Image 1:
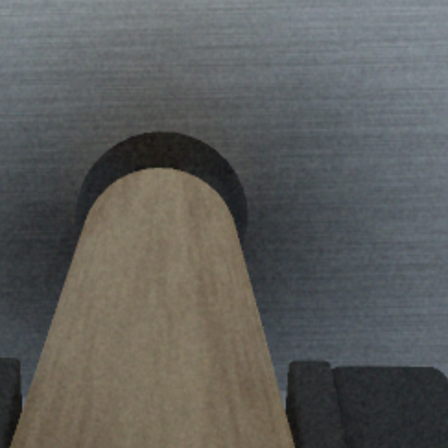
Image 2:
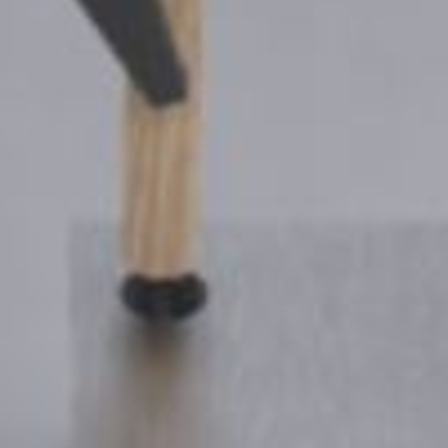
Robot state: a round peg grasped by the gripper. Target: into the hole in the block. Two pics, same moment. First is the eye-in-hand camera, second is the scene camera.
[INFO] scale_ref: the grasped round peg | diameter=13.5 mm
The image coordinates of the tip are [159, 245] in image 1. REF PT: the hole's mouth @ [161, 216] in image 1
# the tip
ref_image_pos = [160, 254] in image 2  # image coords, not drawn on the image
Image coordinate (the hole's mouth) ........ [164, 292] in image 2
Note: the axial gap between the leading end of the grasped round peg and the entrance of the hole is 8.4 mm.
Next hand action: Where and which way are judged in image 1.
It's lined up and straight, so guide it straight in.
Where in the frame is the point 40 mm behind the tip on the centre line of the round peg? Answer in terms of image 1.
[154, 416]
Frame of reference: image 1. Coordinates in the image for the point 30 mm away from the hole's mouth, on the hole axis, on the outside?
[162, 306]
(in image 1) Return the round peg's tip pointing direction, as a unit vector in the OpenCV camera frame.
[-0.01, -0.09, 1.00]
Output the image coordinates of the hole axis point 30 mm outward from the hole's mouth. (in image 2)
[167, 156]
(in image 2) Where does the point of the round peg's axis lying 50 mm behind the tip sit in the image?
[165, 17]
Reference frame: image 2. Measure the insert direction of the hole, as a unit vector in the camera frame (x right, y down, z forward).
[-0.04, 0.73, 0.69]
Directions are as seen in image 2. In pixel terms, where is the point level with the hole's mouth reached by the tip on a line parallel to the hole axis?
[159, 291]
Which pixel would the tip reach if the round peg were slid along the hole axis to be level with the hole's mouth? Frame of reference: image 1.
[159, 224]
